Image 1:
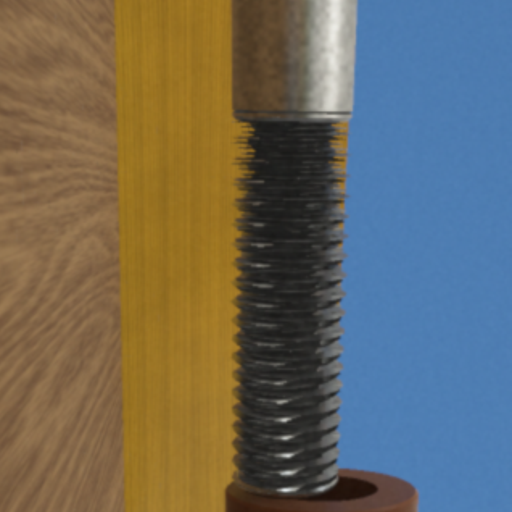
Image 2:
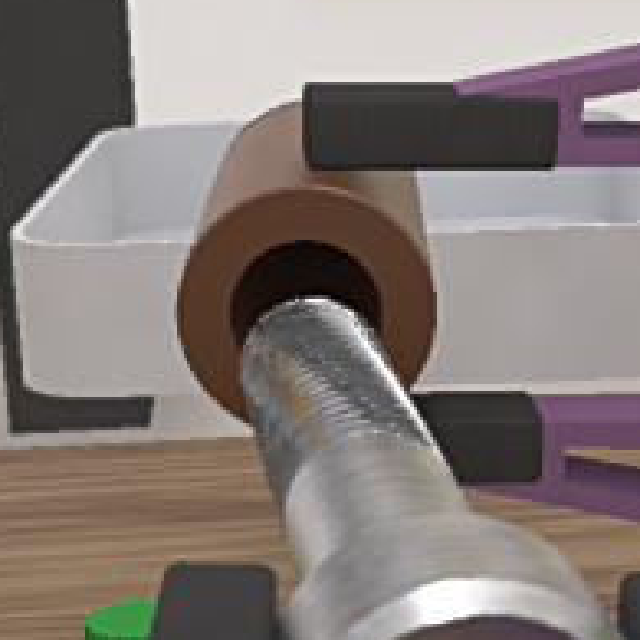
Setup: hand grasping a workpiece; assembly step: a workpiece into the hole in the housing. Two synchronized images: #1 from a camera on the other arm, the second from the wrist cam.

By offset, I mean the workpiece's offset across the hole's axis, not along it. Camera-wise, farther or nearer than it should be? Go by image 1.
Nearer
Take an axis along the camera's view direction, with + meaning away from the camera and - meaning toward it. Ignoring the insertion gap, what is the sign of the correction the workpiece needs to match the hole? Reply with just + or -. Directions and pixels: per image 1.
+
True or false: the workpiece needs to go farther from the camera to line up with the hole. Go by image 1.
True
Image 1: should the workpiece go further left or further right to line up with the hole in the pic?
further right
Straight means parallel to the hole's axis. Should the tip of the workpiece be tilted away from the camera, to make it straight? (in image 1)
No
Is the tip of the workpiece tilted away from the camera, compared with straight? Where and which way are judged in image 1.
Yes
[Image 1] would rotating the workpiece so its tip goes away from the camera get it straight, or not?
no
